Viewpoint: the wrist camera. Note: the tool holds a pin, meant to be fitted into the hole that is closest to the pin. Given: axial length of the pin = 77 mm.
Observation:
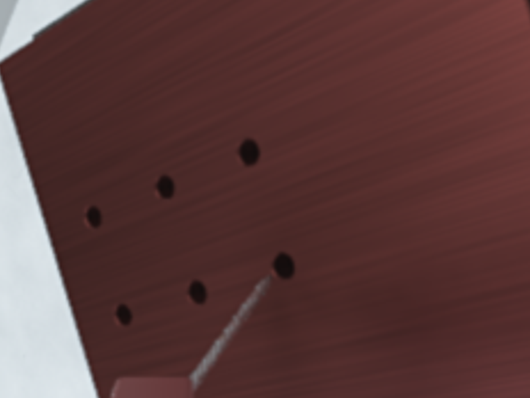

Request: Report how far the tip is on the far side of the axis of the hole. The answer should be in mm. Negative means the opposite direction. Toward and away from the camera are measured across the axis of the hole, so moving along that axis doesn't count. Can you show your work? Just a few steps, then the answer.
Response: Tip at (272, 275), hole at (282, 266)
Gap along the axis ≈ 1.1 mm
Pushed straight in, it lands at (275, 273)
Its miss has a component of 9.1 px to the far side
Scale that way ≈ 4.34 px/mm
Offset = 9.1 / 4.34 = 2.1 mm
=> 2.1
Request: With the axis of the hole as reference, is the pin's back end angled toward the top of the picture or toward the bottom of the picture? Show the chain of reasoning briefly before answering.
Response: Tip at (272, 275)
20 mm back along its center line: (221, 345)
If it were straight, that would be at (206, 295)
The difference has a component of 52.0 px toward the bottom of the picture
At about 5.81 px/mm, that's 52.0 / 5.81 = 9.0 mm
Its back end leans asin(9.0 / 20) = 27° that way, so its tip points toward the top of the picture
=> down
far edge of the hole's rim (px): (272, 269)
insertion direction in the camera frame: [0.61, -0.19, 0.77]
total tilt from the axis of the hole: 27°
